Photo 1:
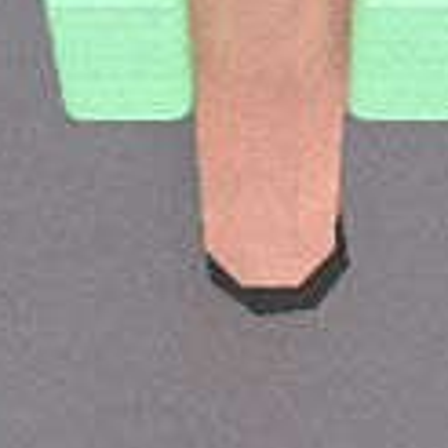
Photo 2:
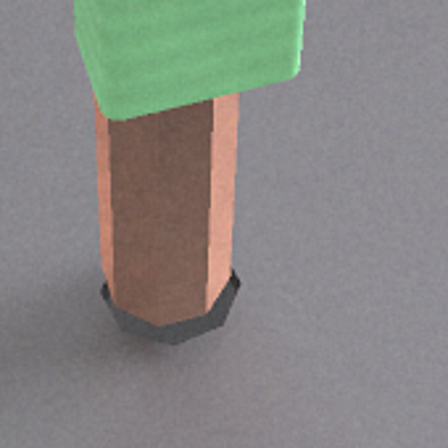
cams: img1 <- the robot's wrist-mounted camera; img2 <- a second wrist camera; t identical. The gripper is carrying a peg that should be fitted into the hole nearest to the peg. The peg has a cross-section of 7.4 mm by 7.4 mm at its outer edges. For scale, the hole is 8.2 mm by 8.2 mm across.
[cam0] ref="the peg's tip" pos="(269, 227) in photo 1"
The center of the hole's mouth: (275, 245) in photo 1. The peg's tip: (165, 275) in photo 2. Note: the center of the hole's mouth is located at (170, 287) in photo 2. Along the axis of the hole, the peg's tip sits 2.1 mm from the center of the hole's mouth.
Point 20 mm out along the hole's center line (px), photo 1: (308, 124)
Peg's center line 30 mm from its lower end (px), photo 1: (269, 43)
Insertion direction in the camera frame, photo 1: [-0.08, 0.21, 0.97]
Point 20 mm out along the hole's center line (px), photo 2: (154, 69)
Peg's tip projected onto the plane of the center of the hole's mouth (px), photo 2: (167, 296)
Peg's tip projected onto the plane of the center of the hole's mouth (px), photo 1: (266, 238)

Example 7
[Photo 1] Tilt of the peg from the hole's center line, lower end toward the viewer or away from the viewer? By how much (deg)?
Away, 3 degrees

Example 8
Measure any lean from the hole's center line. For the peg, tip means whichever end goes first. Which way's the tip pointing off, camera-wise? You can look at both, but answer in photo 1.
Away from the camera.

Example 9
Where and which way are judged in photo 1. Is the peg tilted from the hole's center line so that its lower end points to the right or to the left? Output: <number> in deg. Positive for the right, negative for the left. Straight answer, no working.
4

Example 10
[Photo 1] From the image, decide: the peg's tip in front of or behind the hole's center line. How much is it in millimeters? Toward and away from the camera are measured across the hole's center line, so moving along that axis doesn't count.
Behind, 0.2 mm
